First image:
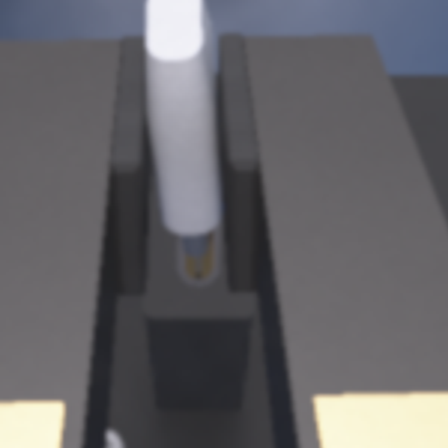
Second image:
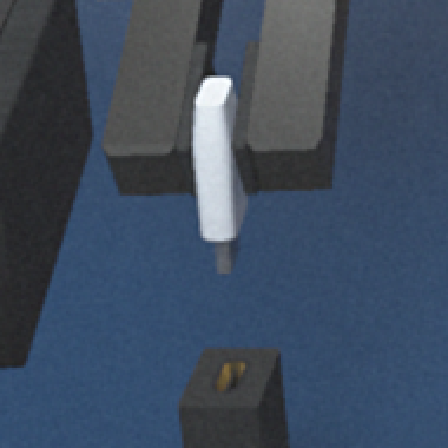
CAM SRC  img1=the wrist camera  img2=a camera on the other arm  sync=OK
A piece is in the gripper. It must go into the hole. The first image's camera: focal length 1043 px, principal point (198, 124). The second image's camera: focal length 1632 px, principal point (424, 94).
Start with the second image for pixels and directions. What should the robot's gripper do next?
Swing the piece's tail end 8° away from the camera, pivoting on its lower end. Move the piece 1.8 mm left and 5.5 mm toward the camera. Then push it straight in.
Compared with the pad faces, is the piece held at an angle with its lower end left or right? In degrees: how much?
left, 3°
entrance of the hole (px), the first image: (198, 243)
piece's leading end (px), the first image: (195, 222)
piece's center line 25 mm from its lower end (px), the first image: (177, 49)
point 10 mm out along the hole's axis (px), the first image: (198, 203)
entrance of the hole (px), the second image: (230, 376)
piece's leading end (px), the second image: (228, 260)
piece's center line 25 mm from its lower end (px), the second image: (215, 115)
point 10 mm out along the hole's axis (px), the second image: (223, 317)
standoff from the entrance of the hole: 16.7 mm
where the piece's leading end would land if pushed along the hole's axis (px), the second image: (239, 357)
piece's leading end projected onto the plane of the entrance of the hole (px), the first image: (196, 290)
